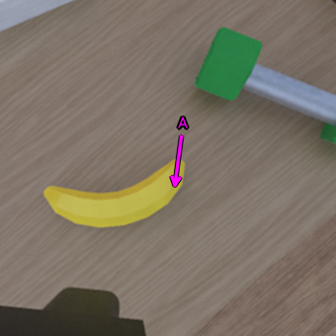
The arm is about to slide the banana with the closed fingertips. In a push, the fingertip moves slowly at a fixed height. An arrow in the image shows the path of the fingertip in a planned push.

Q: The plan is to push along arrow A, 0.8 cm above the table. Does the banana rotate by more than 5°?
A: Yes
